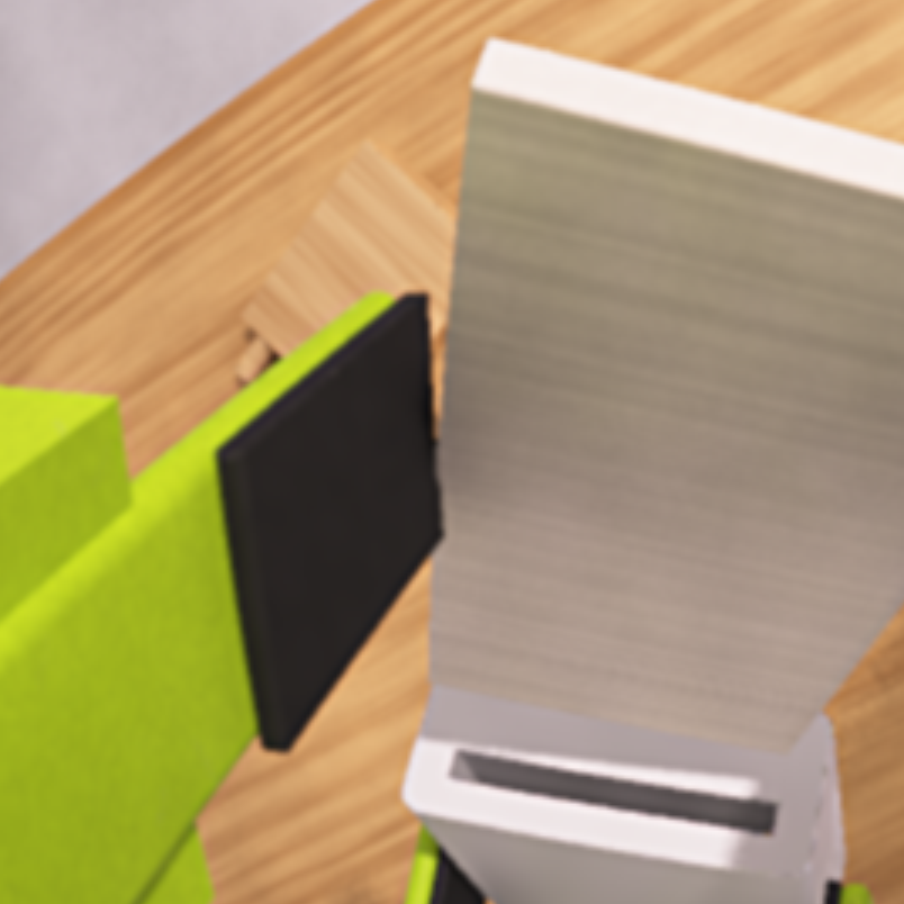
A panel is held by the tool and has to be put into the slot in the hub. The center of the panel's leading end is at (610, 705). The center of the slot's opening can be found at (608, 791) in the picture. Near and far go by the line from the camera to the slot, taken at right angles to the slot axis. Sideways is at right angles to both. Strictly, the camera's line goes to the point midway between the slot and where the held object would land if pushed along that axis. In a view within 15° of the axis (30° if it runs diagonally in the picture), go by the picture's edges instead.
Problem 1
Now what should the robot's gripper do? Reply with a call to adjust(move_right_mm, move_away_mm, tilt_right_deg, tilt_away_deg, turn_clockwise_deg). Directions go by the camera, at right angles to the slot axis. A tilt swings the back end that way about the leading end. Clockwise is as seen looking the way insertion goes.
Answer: adjust(-4.4, -1.9, -13, 11, 4)
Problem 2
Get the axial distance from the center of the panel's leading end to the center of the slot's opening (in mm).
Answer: 18.2
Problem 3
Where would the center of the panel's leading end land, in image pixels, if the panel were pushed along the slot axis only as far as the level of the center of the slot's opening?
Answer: (635, 764)
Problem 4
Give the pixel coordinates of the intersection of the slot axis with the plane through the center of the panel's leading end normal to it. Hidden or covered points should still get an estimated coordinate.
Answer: (580, 735)
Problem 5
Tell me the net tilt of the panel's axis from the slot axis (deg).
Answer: 17
